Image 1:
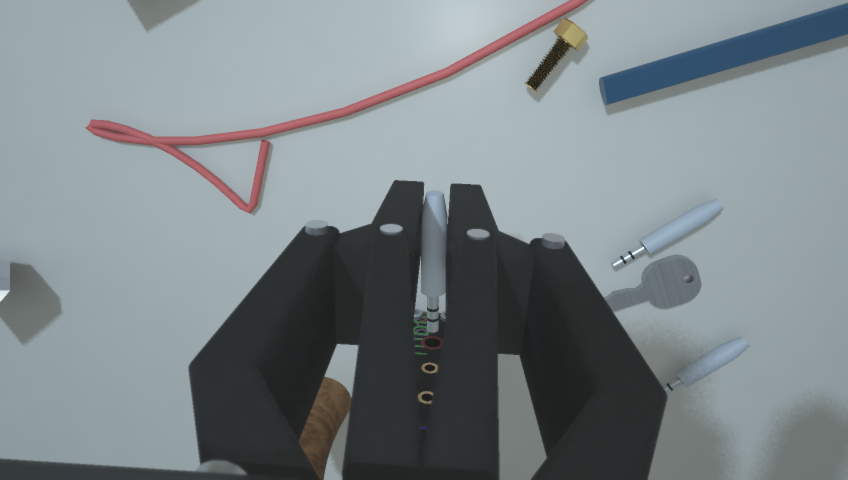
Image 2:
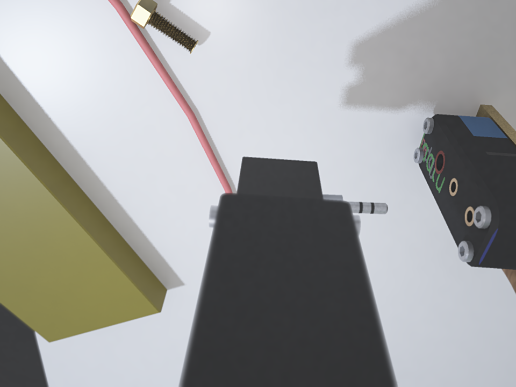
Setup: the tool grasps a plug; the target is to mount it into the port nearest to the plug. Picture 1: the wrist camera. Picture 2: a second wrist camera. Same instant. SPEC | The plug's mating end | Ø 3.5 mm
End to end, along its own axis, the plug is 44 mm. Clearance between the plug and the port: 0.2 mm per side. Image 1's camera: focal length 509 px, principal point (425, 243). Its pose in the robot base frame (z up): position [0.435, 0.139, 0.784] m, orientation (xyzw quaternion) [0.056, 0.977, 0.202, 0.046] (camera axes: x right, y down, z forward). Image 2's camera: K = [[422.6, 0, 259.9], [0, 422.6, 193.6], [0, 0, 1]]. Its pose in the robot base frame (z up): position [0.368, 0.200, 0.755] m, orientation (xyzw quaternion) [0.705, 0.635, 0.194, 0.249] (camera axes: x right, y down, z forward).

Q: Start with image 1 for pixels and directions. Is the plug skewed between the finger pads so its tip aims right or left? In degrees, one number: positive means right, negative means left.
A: 2

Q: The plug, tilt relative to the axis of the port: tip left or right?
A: Right

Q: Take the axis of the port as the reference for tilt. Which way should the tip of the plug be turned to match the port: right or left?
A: Left

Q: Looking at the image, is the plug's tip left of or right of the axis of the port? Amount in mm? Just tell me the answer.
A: Right, 0.4 mm

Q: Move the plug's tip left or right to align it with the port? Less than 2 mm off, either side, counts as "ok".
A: ok
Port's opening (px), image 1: (427, 397)
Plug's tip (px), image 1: (432, 330)
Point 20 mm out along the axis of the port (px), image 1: (430, 346)
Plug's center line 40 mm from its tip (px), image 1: (434, 207)
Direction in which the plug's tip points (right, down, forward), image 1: [-0.01, 0.92, 0.40]
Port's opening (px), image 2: (469, 216)
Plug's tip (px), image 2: (386, 208)
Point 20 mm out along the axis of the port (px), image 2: (404, 211)
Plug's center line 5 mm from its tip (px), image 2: (370, 208)
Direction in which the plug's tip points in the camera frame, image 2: [1.00, 0.04, -0.02]
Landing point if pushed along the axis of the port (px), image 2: (469, 214)
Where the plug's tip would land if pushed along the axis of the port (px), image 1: (428, 396)
